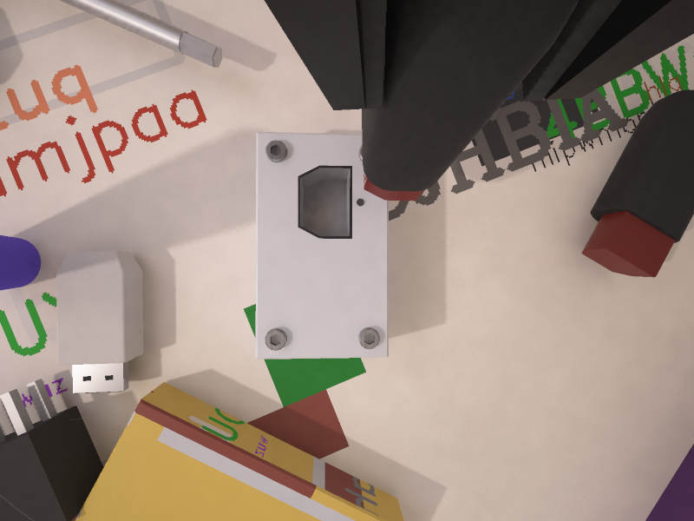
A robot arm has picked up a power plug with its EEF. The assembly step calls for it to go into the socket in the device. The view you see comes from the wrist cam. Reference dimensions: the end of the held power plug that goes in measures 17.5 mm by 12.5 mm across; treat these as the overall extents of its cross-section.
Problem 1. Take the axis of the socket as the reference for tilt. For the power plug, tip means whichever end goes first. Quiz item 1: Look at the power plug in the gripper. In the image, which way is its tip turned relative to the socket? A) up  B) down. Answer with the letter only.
B
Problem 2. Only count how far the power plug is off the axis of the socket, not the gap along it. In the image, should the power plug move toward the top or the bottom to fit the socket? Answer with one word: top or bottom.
bottom
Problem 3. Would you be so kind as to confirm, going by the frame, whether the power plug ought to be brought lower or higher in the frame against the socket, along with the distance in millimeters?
Lower, 7.5 mm
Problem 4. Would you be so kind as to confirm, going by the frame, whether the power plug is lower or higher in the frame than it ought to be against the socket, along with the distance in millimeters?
Higher, 7.5 mm
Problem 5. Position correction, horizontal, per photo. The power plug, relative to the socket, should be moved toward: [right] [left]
Left
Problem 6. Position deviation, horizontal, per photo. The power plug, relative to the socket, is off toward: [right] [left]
Right
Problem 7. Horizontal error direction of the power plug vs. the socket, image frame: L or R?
R
